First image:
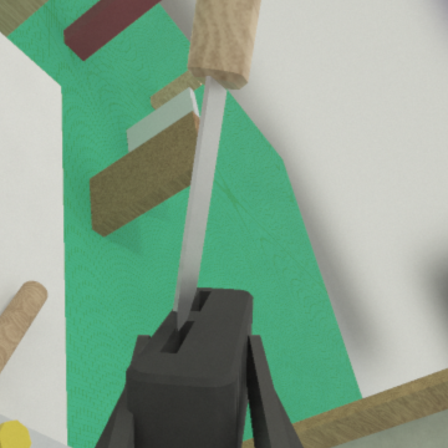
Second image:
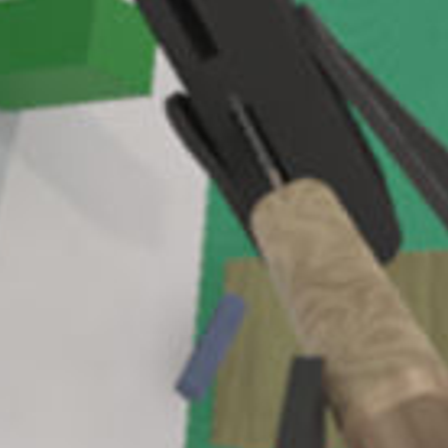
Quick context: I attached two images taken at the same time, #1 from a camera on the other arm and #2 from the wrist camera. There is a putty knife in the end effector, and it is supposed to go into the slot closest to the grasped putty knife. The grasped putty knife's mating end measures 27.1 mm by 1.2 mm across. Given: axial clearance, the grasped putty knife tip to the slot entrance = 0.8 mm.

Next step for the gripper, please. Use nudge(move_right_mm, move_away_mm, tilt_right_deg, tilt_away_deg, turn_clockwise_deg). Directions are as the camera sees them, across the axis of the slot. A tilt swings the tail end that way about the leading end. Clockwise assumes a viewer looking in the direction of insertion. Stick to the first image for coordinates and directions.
nudge(-0.8, -7.4, -7, 2, -3)
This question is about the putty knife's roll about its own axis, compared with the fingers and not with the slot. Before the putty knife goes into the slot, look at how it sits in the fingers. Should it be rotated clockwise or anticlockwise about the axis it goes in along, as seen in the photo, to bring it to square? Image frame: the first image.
It should be rotated clockwise.
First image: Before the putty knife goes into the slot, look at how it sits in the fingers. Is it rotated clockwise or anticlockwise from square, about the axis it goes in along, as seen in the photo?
It's rotated anticlockwise from square.
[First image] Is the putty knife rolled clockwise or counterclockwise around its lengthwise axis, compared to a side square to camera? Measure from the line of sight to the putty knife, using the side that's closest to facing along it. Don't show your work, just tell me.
clockwise
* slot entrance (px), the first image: [178, 335]
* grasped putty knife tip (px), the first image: [181, 325]
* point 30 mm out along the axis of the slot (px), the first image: [180, 228]
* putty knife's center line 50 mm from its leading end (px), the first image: [207, 151]
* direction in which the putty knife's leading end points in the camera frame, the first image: [-0.15, 0.96, 0.24]
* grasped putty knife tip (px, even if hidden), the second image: [254, 142]
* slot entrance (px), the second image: [273, 170]
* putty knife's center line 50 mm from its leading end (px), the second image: [291, 211]
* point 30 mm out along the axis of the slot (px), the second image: [277, 218]
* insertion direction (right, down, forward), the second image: [-0.11, -0.36, 0.93]
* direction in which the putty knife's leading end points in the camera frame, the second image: [-0.22, -0.31, 0.92]
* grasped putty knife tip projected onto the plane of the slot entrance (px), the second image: [254, 141]
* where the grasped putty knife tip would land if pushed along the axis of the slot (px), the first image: [181, 327]
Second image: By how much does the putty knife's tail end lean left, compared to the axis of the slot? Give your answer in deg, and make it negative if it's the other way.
-6.8
